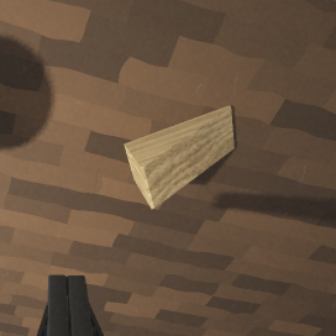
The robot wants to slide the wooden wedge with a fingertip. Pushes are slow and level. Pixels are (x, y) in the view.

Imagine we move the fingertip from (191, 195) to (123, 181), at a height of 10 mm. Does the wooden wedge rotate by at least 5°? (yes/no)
yes
